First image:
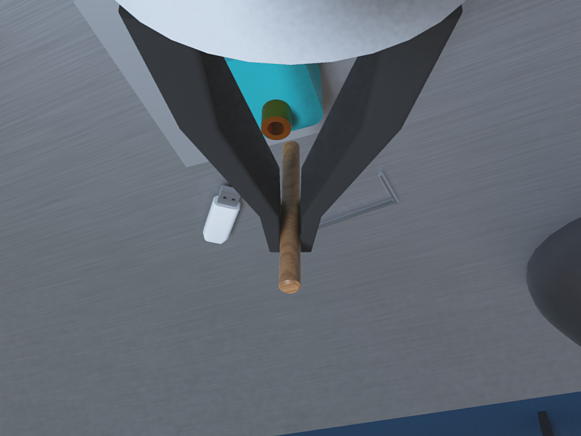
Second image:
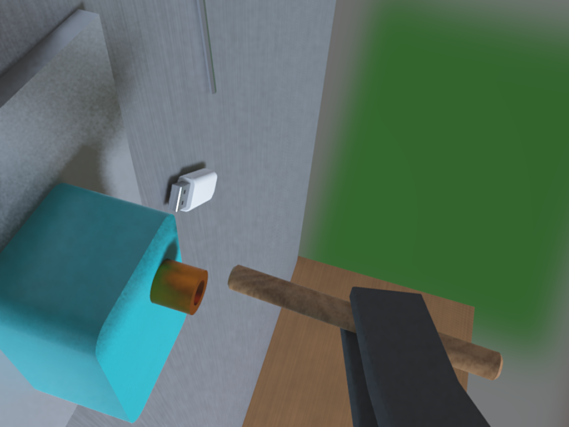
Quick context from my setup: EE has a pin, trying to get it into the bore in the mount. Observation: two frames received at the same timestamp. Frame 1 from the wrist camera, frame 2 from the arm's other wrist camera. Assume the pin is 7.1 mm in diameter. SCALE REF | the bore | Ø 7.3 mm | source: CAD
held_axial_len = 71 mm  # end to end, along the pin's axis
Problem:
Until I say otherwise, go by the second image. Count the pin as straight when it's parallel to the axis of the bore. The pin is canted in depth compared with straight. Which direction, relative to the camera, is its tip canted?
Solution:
Away from the camera
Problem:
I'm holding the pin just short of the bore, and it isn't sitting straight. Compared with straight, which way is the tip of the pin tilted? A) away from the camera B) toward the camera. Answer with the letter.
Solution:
A
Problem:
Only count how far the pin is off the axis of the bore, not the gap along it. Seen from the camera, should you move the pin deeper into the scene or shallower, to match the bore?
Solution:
Deeper
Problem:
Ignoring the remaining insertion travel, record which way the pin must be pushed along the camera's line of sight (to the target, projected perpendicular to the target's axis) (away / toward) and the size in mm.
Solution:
Away, 2 mm
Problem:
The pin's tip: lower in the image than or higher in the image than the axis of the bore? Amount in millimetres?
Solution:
Higher, 7 mm
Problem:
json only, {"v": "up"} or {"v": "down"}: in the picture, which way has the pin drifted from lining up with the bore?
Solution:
{"v": "up"}
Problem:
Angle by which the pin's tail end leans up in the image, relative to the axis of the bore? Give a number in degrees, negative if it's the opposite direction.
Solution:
-2
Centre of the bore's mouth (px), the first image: (276, 128)
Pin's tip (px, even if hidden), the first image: (291, 146)
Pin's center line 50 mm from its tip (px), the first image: (290, 238)
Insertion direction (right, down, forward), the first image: [0.00, -0.76, 0.65]
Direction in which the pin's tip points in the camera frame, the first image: [0.01, -0.73, 0.69]
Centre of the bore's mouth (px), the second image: (199, 292)
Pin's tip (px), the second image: (231, 275)
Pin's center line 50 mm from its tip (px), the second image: (414, 338)
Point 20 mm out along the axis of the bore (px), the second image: (269, 314)
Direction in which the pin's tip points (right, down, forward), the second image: [-0.94, -0.30, 0.16]
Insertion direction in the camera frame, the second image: [-0.96, -0.27, 0.12]
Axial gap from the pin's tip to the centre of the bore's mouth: 8 mm
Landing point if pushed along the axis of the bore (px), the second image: (205, 268)
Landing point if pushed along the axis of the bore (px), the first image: (291, 134)
